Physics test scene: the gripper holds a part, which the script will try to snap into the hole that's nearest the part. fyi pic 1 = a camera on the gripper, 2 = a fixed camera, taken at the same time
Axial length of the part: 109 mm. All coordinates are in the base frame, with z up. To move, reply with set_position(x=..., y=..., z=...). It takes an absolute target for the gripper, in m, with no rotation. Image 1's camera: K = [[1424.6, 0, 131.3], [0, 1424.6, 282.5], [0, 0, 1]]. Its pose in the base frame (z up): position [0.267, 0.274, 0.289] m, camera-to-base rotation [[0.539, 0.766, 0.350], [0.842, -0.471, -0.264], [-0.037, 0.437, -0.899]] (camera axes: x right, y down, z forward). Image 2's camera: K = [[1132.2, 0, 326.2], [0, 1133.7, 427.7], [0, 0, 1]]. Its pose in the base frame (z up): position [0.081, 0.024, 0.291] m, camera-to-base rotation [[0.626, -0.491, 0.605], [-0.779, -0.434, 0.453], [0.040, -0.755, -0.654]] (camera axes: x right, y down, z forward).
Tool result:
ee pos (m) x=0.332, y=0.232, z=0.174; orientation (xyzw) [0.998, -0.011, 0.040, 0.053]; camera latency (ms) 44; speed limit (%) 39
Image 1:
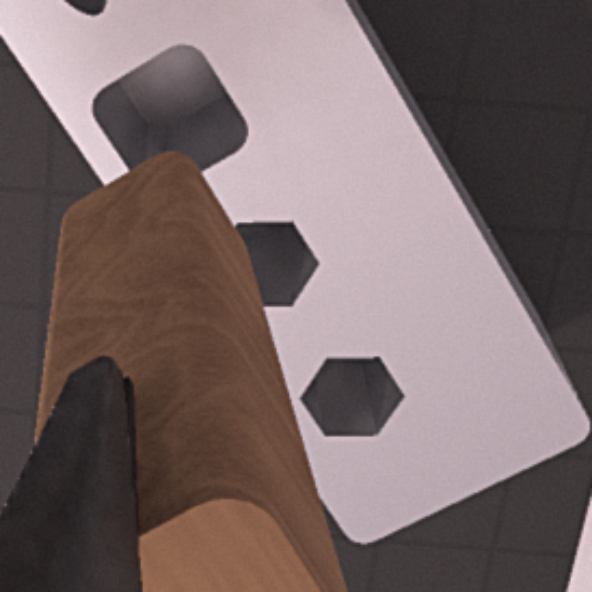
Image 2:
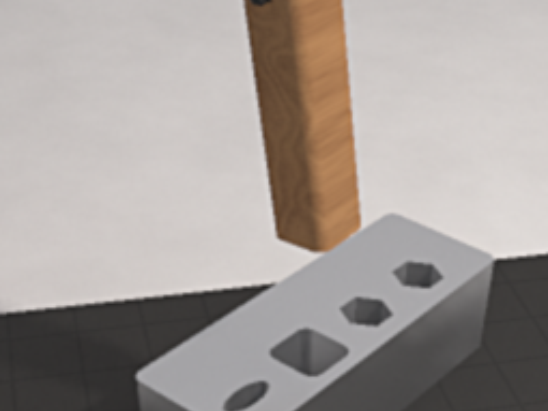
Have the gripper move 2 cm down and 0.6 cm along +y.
set_position(x=0.332, y=0.238, z=0.154)

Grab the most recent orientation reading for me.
[0.998, -0.011, 0.040, 0.053]
